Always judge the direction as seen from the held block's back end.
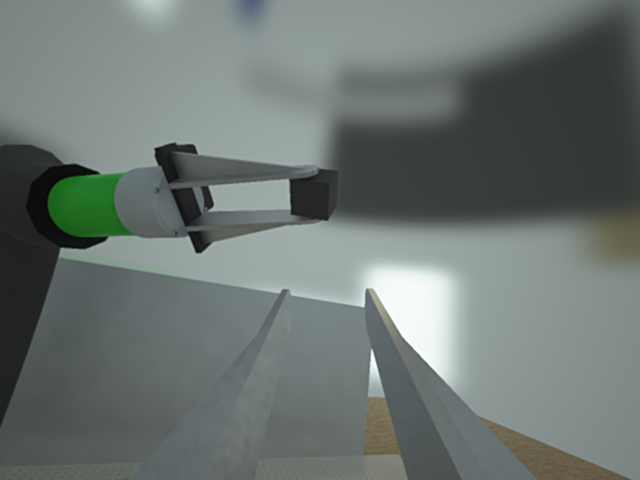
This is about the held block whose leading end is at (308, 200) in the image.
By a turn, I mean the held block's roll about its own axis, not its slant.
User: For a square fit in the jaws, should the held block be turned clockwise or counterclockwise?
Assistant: clockwise
